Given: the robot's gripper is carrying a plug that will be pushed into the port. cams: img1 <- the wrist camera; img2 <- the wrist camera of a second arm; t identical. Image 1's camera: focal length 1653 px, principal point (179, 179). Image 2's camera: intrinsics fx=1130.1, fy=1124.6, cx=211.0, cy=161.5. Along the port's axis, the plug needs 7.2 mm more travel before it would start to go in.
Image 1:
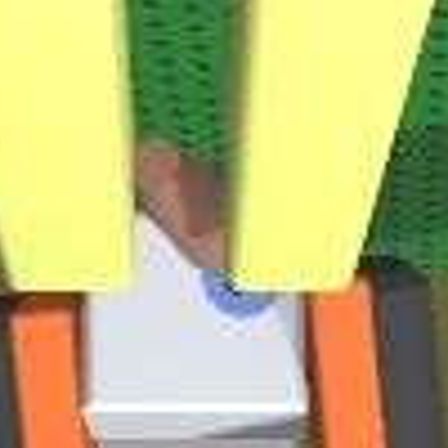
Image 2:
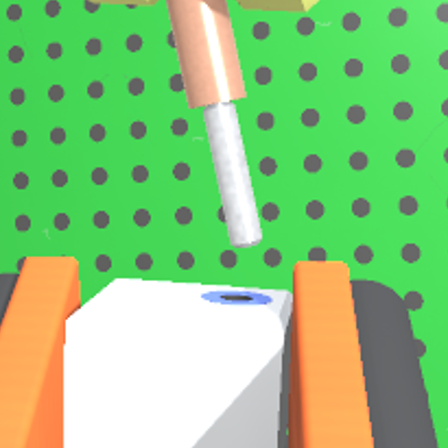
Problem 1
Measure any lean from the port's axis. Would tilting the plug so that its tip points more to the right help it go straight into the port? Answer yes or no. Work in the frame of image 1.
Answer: no
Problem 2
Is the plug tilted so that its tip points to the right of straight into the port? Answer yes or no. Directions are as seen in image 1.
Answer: yes
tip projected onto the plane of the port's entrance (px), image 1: (253, 299)
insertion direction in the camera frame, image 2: [-0.05, 1.00, 0.08]
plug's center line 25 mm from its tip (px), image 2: (206, 47)
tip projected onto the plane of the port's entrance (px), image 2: (244, 302)
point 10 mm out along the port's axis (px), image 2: (240, 219)
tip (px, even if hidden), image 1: (256, 284)
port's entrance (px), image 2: (236, 298)
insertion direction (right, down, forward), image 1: [0.00, 0.31, 0.95]
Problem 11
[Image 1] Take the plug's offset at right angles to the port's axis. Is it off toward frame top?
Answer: No
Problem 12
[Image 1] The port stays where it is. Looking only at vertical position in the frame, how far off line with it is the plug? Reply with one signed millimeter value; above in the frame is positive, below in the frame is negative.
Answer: -3 mm
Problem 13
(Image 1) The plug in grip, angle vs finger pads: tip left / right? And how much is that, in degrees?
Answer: right, 15°
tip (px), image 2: (247, 245)
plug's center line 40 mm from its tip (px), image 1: (158, 168)
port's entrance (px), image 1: (242, 278)
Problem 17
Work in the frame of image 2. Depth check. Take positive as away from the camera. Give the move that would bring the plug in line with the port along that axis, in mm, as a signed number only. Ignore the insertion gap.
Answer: +3
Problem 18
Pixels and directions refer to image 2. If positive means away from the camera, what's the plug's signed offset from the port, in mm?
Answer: -3 mm
